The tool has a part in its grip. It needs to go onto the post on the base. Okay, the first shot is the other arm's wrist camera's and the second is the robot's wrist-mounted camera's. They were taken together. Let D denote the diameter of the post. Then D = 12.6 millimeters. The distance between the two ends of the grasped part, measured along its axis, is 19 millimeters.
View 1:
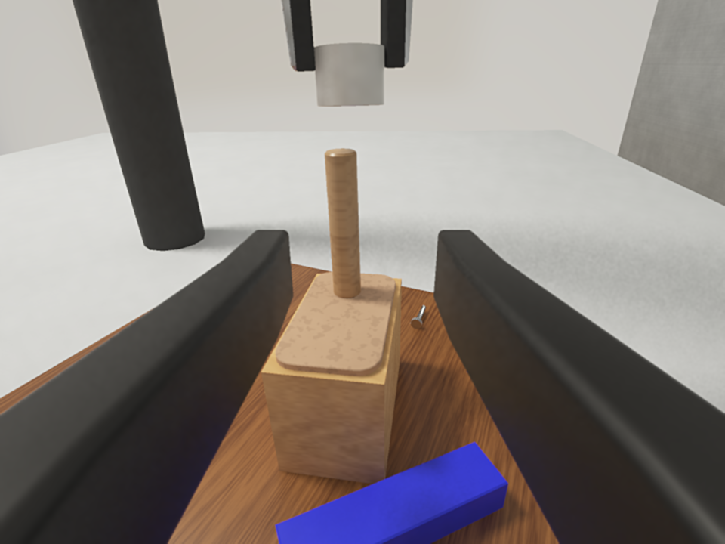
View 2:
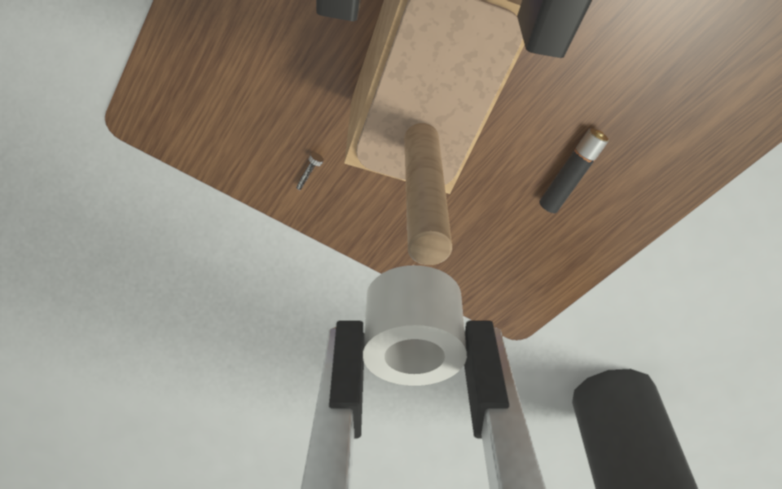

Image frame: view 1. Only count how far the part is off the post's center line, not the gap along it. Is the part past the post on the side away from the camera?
Yes
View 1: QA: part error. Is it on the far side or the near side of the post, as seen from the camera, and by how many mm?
Far side, 3.6 mm
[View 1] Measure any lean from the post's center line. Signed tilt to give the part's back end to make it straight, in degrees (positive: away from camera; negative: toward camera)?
-4°
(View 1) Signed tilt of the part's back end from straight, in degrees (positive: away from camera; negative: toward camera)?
+4°
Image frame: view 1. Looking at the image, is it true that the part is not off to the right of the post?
No
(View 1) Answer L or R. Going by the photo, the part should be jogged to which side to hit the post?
L
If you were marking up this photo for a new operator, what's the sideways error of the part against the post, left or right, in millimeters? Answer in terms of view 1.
Right, 4.6 mm
